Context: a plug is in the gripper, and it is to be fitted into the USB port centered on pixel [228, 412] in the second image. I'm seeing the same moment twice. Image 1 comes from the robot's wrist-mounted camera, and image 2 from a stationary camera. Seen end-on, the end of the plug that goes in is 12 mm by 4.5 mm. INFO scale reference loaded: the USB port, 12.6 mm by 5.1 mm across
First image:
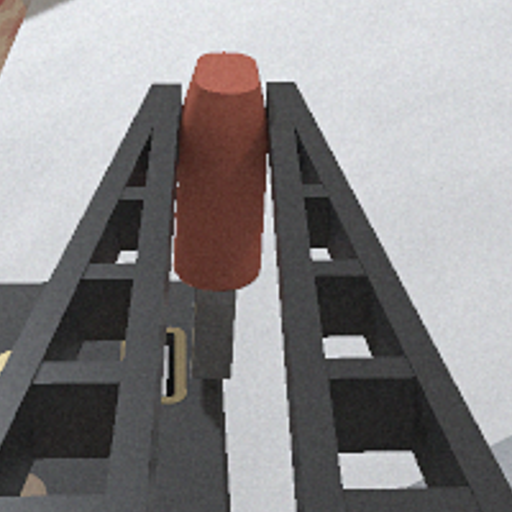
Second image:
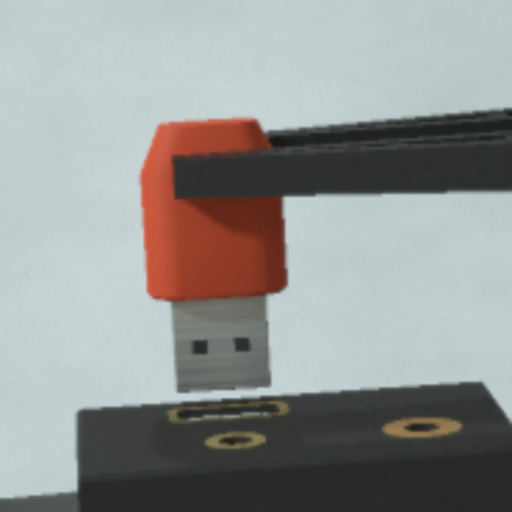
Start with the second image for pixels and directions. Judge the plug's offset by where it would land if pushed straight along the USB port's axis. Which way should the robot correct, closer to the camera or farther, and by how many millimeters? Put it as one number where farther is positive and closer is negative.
-6.6 mm
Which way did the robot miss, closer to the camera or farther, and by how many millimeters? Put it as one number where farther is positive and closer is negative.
+6.6 mm
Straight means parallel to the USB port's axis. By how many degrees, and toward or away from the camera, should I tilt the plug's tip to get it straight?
2 degrees, away from the camera.
